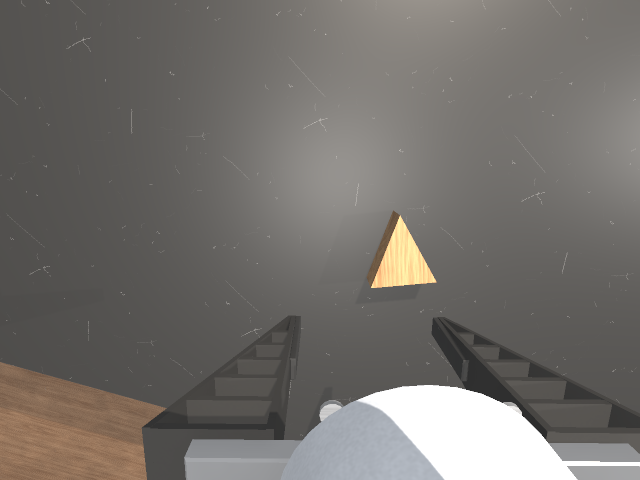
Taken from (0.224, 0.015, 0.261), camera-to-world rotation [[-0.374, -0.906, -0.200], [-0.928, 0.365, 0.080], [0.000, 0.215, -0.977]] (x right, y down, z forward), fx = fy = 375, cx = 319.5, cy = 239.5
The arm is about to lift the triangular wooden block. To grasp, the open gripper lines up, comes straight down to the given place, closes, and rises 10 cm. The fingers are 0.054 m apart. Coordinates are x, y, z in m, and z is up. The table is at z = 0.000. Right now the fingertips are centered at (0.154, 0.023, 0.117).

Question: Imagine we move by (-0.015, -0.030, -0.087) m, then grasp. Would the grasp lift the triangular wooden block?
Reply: No

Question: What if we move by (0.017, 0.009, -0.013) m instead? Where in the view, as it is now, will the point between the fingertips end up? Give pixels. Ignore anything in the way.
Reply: (330, 286)

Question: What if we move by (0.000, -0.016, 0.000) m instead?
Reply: (402, 311)

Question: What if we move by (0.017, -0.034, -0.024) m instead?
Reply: (417, 244)

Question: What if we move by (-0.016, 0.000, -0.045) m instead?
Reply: (366, 313)

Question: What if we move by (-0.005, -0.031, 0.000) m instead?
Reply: (442, 308)

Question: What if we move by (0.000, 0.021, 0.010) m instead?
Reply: (318, 355)

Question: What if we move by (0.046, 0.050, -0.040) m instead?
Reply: (231, 245)

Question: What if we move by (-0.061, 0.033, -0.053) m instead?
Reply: (339, 393)
